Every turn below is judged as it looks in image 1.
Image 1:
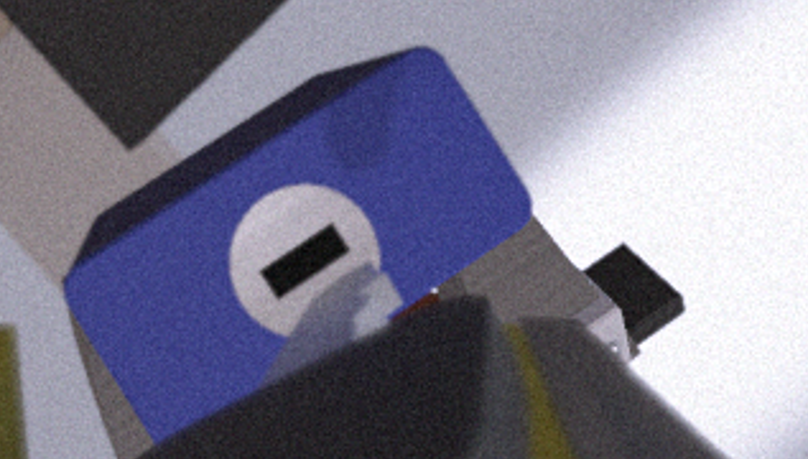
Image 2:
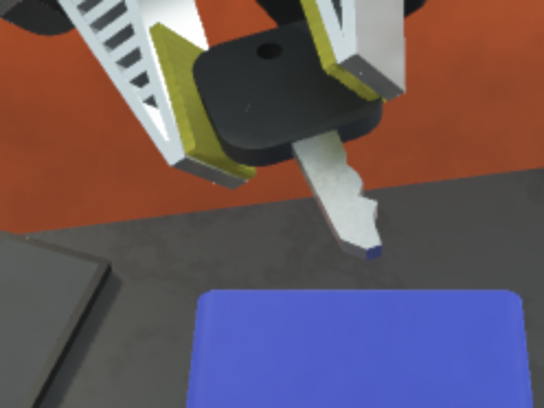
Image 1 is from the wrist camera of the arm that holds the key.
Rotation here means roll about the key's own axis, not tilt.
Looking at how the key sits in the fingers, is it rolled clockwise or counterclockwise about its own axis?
Counterclockwise

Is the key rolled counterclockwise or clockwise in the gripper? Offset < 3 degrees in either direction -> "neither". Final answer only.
Counterclockwise

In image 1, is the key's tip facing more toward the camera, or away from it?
Away
